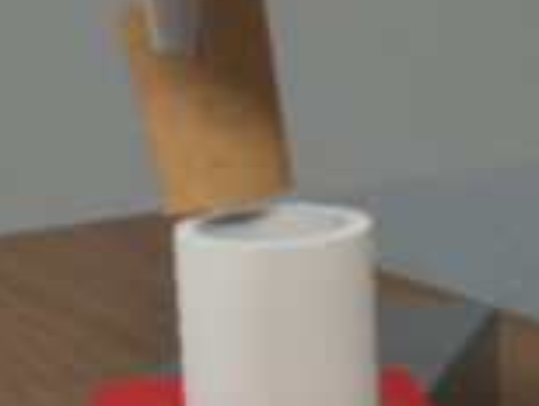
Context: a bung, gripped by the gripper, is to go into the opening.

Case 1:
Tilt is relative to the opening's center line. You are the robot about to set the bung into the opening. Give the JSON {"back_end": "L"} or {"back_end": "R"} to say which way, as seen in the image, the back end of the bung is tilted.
{"back_end": "L"}
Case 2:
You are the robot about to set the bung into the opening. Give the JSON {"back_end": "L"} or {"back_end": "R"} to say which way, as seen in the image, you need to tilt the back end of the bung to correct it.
{"back_end": "R"}
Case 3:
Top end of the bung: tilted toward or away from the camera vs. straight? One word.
away
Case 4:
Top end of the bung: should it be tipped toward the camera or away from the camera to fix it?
toward
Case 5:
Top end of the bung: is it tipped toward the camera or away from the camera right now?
away
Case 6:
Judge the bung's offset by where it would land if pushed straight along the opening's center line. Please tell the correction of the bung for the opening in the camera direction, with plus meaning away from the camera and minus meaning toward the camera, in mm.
-7.7 mm
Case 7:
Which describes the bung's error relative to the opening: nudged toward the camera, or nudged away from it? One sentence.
It's nudged away from the camera.
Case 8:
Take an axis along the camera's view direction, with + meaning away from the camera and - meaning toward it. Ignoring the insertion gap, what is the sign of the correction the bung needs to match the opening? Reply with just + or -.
-
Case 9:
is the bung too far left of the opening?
yes
